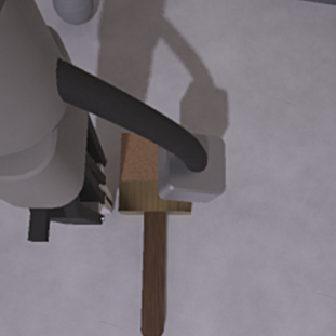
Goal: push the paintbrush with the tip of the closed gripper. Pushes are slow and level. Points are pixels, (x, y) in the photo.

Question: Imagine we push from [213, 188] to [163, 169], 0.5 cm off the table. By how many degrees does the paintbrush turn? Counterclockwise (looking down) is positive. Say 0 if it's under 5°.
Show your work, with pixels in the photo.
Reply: In the photo, it goes mostly left.
The center of mass is at [155, 206].
The push's line passes above the center of mass.
Pushing left, above the center of mass, turns it counterclockwise.
Answer: 21
